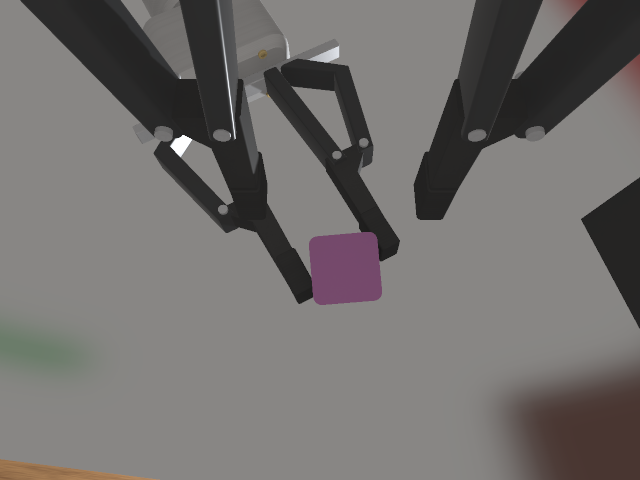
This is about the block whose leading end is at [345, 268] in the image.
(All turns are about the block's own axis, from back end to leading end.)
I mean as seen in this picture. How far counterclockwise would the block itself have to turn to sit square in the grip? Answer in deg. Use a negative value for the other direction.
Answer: 22
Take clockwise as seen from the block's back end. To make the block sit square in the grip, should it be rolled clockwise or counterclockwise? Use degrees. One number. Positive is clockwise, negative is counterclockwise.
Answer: 22
